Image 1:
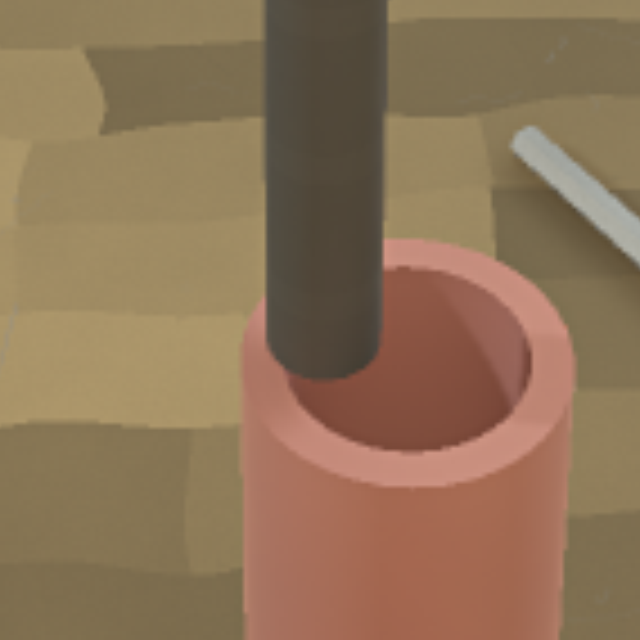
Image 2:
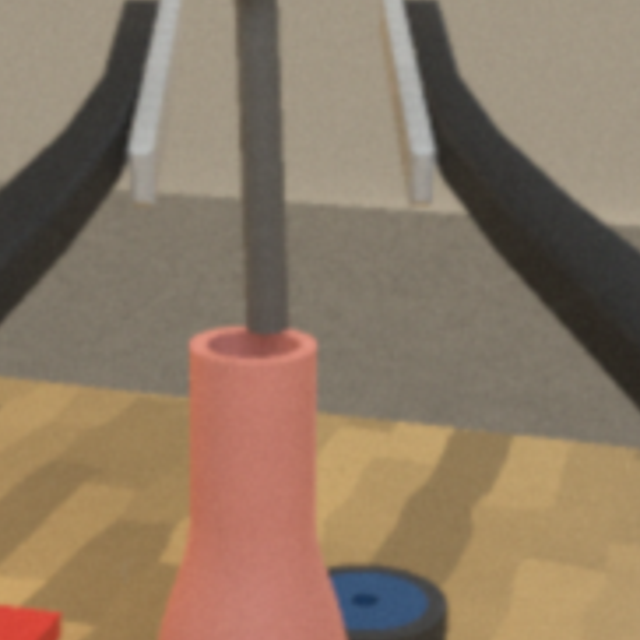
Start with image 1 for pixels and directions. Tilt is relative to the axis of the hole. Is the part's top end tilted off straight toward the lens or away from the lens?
Toward the lens, 2 degrees.
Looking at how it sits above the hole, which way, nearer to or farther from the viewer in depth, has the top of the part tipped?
Toward the viewer
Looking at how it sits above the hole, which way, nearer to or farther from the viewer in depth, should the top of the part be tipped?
Away from the viewer
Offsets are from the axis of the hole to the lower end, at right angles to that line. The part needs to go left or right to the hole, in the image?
Right
